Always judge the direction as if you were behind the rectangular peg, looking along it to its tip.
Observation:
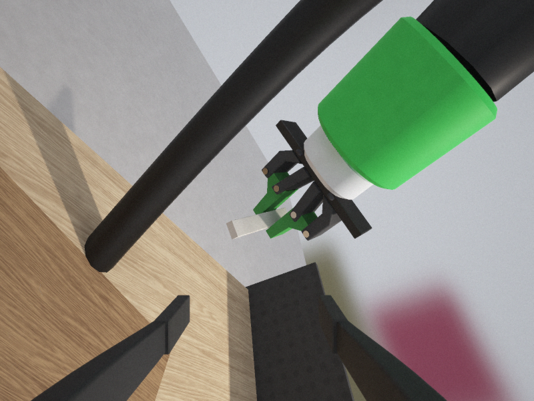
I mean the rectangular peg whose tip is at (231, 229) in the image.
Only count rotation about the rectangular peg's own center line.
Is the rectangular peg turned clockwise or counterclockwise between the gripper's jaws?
counterclockwise

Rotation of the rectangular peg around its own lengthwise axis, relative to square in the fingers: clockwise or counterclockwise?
counterclockwise
